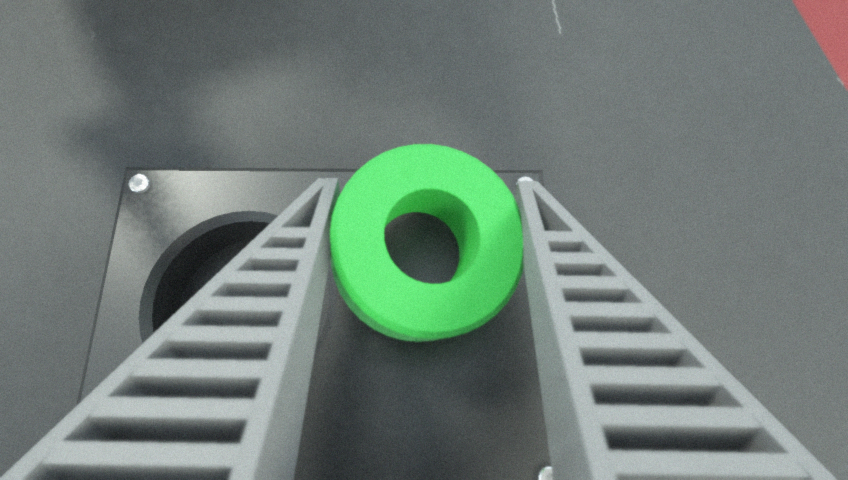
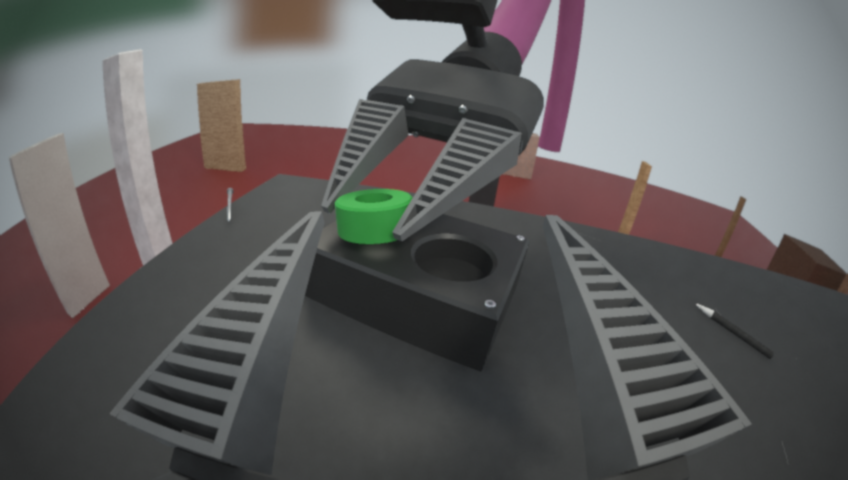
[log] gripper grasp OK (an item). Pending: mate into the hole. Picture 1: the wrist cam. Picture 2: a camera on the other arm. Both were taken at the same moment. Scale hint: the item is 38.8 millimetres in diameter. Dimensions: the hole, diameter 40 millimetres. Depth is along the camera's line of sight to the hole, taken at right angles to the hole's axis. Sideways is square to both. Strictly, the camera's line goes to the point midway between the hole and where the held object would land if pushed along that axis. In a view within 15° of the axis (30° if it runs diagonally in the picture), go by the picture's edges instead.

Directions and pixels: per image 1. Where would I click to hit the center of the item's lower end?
(418, 252)
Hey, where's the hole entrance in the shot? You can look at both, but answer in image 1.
(238, 301)
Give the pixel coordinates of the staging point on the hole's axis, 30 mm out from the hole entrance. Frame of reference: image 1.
(183, 266)
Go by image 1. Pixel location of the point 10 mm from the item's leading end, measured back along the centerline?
(426, 242)
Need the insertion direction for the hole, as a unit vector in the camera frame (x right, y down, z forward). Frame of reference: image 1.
[-0.04, 0.33, 0.94]
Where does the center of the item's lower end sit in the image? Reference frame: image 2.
(375, 229)
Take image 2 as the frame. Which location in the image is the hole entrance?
(454, 255)
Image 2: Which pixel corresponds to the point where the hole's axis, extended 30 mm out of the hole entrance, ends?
(463, 199)
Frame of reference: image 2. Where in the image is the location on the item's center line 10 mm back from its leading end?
(374, 210)
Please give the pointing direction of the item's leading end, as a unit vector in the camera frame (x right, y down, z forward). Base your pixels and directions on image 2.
[0.00, 0.92, 0.39]
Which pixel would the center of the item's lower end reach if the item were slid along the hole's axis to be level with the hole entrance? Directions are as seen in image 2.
(375, 239)
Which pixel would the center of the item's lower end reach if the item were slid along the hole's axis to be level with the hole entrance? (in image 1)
(417, 260)
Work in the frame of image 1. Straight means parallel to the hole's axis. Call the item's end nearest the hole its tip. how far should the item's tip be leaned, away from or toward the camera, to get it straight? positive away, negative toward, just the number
-8°
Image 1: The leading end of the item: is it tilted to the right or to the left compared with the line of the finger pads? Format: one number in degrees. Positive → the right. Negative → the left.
-10
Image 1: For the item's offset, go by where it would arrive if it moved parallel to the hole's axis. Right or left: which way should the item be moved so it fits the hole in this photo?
left
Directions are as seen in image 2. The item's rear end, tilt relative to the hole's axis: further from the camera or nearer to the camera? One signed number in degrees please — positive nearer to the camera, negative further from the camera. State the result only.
-8
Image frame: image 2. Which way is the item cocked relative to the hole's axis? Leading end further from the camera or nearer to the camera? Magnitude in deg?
8° nearer
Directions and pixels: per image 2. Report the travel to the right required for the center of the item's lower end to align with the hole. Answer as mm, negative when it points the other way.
41
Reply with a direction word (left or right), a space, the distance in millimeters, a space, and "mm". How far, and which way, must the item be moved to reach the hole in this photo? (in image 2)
right 41 mm
